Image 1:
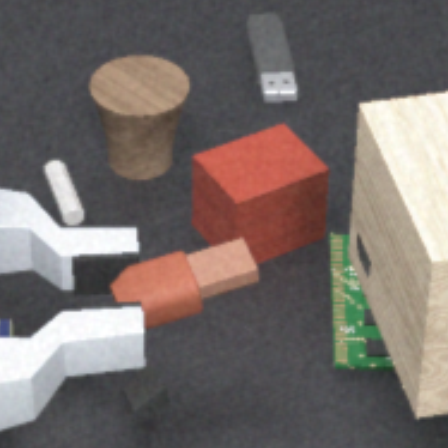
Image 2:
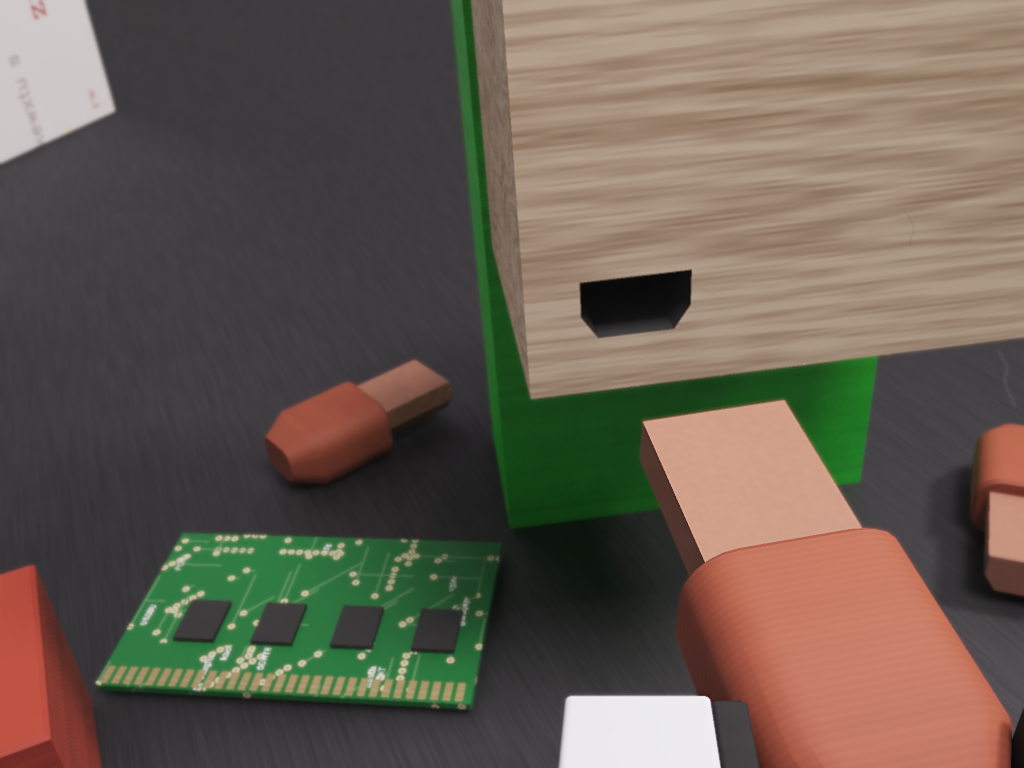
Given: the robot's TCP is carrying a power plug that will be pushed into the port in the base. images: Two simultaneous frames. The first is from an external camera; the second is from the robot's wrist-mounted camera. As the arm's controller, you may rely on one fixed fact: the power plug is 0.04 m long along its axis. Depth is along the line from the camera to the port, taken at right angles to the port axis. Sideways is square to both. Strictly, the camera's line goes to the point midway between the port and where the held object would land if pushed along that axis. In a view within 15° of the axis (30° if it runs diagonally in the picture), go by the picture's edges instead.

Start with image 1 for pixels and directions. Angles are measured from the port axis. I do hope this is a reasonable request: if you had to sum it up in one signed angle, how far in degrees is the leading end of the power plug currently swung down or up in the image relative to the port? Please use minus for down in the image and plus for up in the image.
+9°

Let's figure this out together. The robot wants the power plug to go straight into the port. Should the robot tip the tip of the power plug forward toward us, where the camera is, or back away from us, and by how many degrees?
Back away from us, 3 degrees.

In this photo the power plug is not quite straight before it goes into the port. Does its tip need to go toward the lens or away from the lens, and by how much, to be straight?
Away from the lens, 3°

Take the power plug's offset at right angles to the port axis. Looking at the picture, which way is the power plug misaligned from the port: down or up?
Up

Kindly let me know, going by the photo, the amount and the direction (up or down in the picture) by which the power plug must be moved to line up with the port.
Down, 2.8 mm

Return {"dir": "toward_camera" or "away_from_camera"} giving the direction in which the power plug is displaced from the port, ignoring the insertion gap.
{"dir": "toward_camera"}
